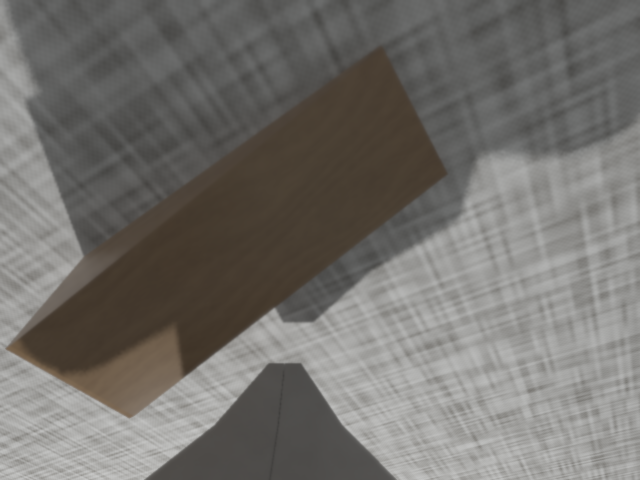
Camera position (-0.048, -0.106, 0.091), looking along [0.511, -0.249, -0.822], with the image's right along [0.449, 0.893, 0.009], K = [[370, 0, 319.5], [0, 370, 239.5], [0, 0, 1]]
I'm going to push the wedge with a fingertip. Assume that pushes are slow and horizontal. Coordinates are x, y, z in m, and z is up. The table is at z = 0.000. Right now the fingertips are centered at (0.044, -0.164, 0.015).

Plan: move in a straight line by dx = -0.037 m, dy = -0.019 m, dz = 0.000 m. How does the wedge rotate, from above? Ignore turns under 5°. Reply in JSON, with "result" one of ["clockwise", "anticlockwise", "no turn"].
{"result": "clockwise"}

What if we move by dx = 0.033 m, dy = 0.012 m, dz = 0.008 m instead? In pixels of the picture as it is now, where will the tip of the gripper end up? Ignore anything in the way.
(361, 438)

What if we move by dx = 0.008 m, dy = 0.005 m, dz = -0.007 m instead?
(311, 368)

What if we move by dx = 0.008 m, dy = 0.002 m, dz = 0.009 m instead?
(302, 414)
